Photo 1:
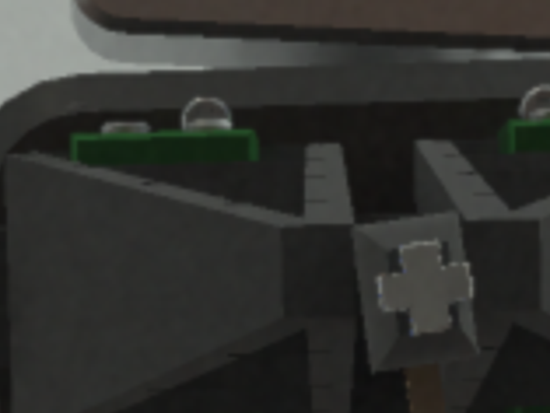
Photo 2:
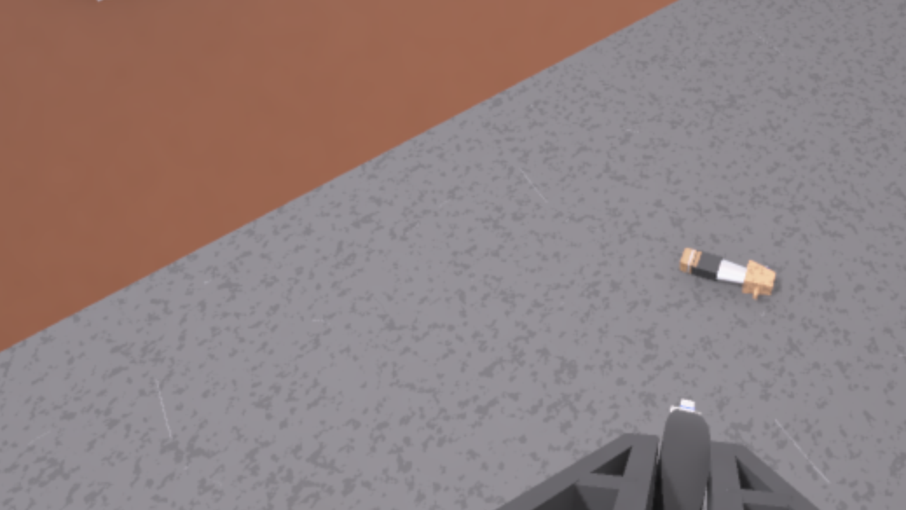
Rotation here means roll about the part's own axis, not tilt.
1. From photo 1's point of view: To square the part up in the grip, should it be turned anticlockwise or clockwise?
clockwise
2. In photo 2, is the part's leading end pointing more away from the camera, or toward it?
away
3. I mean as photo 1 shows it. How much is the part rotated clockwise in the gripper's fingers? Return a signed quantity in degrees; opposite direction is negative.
-7
